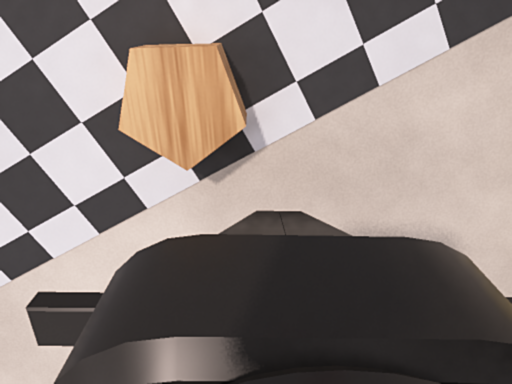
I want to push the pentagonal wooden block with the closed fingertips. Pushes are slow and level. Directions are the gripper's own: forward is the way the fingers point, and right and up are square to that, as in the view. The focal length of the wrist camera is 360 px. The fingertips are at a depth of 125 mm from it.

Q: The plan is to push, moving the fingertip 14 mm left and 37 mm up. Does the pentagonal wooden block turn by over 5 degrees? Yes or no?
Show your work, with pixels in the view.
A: The push goes from (278, 218) to (238, 109).
In the view, it goes mostly up.
The center of mass is at (184, 101).
The push's line passes right of the center of mass.
Pushing up, right of the center of mass, turns it counterclockwise.
Answer: Yes
